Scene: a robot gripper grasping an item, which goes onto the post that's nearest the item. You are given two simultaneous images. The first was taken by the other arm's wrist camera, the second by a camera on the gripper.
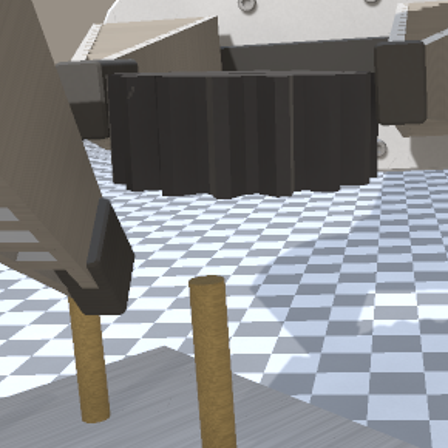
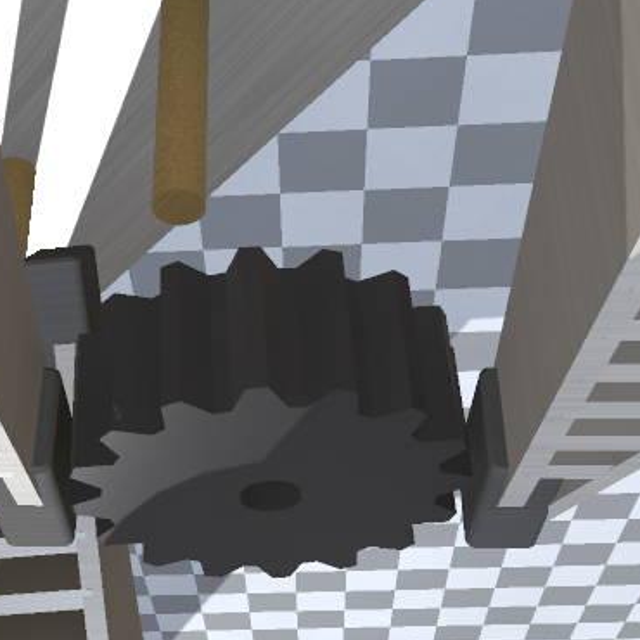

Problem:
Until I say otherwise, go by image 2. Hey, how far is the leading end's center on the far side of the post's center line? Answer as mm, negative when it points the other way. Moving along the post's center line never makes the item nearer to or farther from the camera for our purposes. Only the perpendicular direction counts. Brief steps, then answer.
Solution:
Image 2: leading end at (263,366), post at (178,207)
Image 1: leading end at (247,175), post at (206,280)
Let g be the gap along the axis, d the offset away from image 2's camera, and s the offset to the right in image 2
s ≈ 10.4 mm
In image 2 it looks 18.3 mm out along the axis: 0.75 g + 0.66 d - 0.03 s = 18.3
In image 1 it looks 17.3 mm out along the axis: 0.96 g - 0.25 d - 0.08 s = 17.3
Solving: g = 20.2 mm, d = 5.2 mm
Answer: 5.2
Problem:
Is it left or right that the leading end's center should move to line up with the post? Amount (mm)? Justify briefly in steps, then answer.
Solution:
Leading end at (263,366), post at (178,207)
Gap along the axis ≈ 20.1 mm
Pushed straight on, it lands at (261,235)
Its miss has a component of 82.7 px right
Scale that way ≈ 7.95 px/mm
Offset = 82.7 / 7.95 = 10.4 mm
Answer: 10.4 mm left
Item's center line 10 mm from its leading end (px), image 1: (245,117)
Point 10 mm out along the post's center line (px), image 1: (202,227)
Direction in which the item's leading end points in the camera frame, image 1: [0.01, 0.98, 0.21]
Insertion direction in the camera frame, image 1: [0.04, 0.98, 0.21]
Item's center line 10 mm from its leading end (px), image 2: (267,439)
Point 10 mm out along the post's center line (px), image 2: (176,271)
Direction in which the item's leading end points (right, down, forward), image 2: [-0.03, -0.85, 0.52]
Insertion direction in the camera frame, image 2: [0.00, -0.85, 0.52]
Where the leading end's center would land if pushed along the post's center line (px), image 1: (254,288)
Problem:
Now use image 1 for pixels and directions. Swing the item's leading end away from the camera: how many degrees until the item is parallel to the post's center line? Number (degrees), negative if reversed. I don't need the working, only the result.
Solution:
0
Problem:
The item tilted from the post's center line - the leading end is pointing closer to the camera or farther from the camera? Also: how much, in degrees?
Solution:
0 deg
